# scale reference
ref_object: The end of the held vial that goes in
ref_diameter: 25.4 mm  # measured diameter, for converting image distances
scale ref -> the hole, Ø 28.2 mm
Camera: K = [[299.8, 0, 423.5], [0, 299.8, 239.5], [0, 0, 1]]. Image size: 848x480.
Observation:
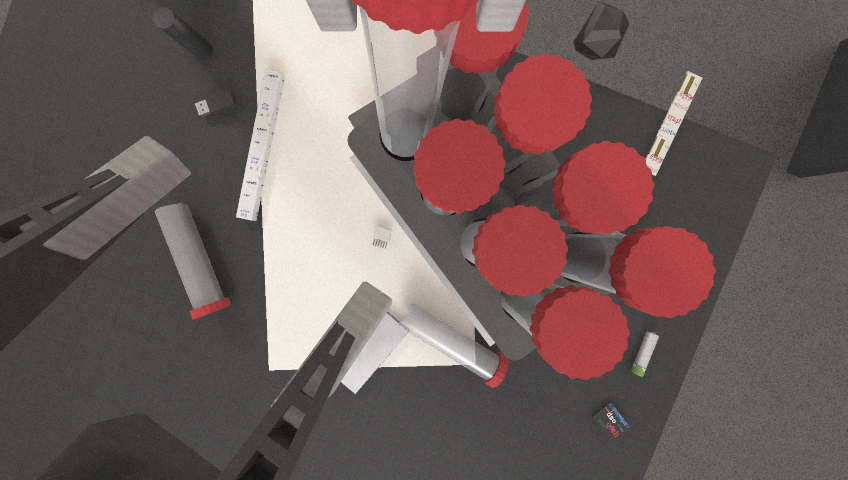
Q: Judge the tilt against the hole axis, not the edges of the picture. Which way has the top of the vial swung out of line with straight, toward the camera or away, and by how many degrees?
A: Away from the camera, 2°
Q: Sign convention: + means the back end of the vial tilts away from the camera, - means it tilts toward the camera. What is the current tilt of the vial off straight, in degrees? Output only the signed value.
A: +2
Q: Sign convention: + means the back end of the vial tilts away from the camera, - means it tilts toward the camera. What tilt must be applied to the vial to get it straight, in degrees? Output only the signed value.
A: -2
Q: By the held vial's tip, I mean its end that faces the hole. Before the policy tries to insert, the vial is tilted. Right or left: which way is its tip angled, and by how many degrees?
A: Left, 5 degrees
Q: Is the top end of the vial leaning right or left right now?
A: Right
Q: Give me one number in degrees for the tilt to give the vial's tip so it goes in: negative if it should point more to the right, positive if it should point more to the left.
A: -5°
